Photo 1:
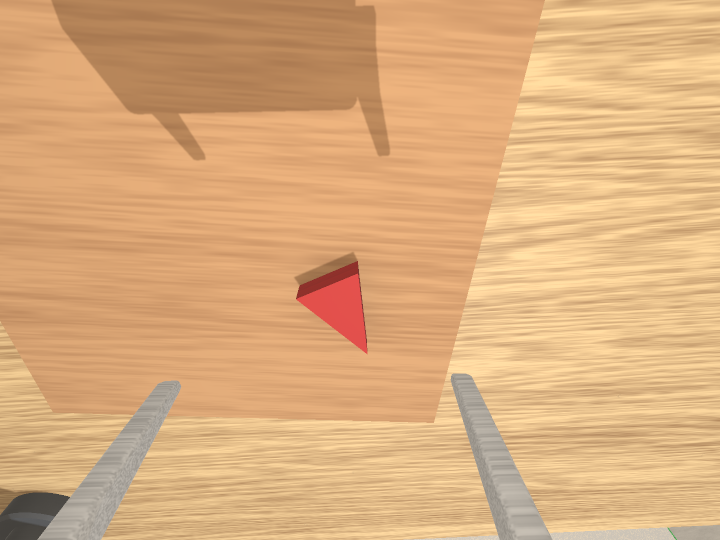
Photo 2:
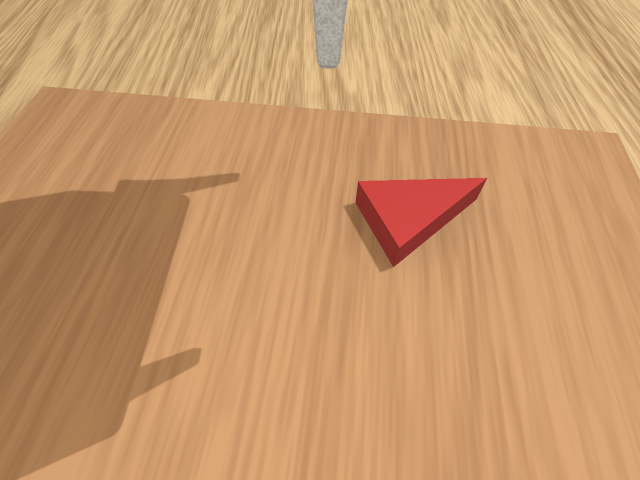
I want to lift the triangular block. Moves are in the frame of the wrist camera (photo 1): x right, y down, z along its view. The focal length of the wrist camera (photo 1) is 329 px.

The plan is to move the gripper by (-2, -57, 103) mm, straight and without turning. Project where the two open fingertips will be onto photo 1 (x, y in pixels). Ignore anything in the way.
(268, 234) and (401, 231)

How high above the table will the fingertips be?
-9 mm

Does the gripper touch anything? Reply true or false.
true
